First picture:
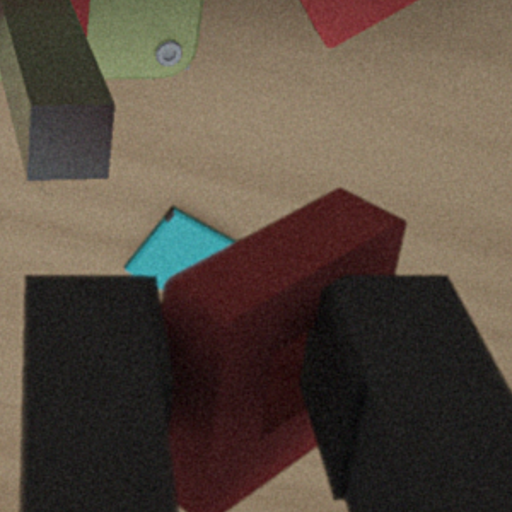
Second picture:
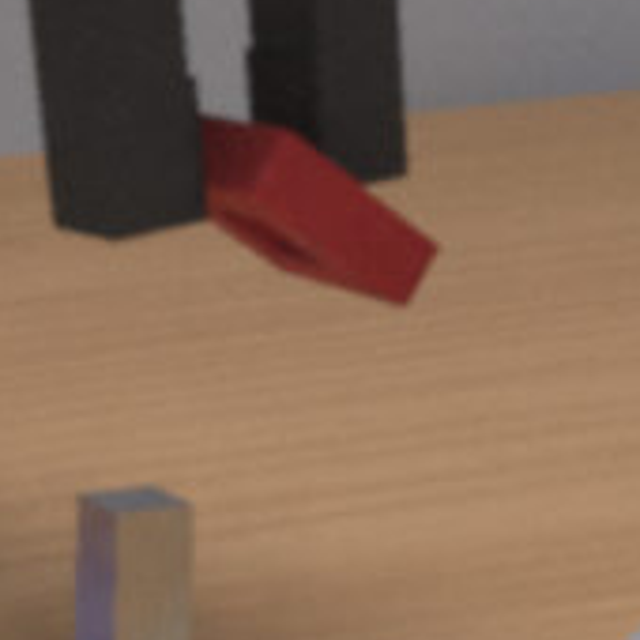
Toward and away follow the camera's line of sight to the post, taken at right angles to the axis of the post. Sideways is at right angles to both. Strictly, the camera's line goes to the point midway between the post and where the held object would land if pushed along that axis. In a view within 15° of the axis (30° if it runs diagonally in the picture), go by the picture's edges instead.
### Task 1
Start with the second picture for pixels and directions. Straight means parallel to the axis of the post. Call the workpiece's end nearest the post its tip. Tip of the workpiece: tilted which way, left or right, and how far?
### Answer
27.6° to the left
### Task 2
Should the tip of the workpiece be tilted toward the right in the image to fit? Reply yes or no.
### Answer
yes
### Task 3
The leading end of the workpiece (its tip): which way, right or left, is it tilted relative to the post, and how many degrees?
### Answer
Left, 27.6°
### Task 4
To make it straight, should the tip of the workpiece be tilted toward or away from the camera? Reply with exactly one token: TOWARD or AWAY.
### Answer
AWAY
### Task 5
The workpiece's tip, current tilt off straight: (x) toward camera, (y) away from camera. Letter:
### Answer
x
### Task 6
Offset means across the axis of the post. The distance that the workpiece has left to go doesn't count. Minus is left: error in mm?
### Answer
13.4 mm
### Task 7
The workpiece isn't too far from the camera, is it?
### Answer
Yes, it is.
